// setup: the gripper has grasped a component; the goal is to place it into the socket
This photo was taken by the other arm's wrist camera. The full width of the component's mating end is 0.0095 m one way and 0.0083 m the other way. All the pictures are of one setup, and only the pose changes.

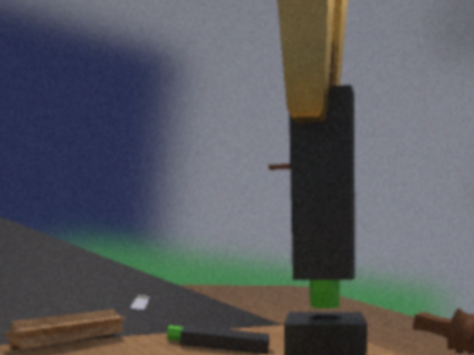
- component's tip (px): (324, 306)
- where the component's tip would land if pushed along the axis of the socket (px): (324, 315)

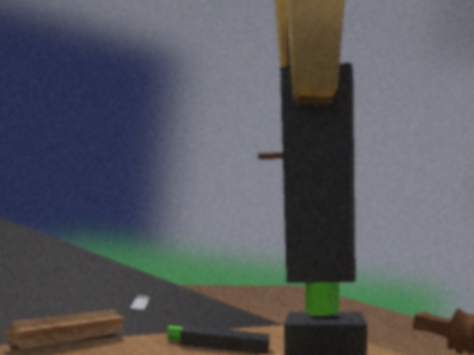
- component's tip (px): (322, 312)
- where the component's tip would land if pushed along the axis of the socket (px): (322, 324)

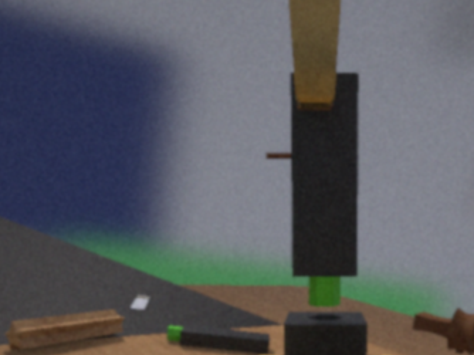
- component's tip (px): (324, 305)
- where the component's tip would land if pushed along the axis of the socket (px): (324, 319)

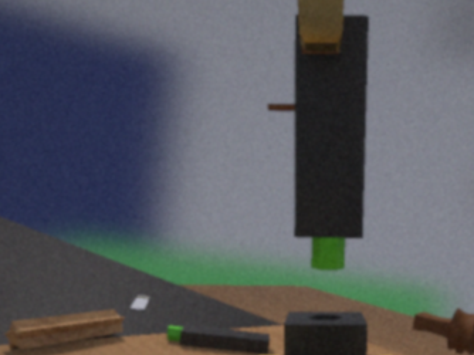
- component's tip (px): (327, 268)
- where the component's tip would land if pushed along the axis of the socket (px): (327, 322)
